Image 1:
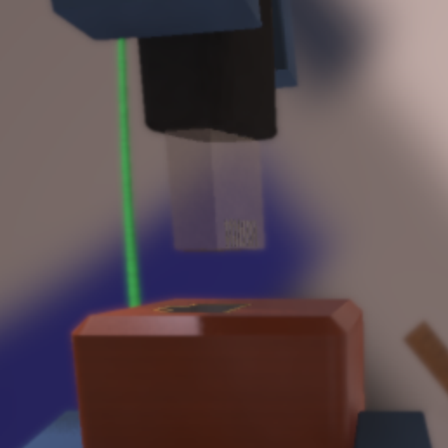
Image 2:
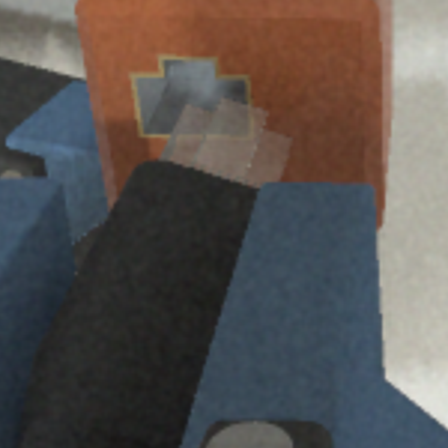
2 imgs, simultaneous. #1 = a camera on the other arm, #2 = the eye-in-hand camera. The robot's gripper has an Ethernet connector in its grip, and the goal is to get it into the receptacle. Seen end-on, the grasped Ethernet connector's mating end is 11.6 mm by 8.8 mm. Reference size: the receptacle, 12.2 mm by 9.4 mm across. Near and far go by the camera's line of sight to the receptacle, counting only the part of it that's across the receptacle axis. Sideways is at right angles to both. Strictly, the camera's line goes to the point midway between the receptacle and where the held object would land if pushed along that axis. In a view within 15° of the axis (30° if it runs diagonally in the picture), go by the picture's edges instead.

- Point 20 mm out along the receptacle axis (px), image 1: (199, 147)
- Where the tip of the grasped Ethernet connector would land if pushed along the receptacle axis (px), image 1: (225, 304)
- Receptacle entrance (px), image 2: (193, 106)

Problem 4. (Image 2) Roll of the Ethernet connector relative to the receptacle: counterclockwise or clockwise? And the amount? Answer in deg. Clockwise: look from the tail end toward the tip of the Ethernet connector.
Clockwise, 18°
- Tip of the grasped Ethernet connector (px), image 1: (222, 250)
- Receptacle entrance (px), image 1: (209, 308)
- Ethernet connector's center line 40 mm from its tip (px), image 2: (124, 419)
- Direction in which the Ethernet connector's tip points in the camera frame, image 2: [0.05, -0.51, 0.86]
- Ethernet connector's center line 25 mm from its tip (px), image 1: (209, 52)
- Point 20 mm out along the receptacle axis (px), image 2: (152, 206)
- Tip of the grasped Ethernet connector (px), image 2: (232, 145)

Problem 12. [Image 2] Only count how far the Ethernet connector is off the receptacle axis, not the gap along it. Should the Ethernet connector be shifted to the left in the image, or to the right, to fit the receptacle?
It should be shifted to the left.
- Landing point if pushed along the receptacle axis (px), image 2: (243, 111)

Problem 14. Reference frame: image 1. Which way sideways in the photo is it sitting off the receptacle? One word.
right

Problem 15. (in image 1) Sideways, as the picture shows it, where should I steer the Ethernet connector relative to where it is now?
Further left
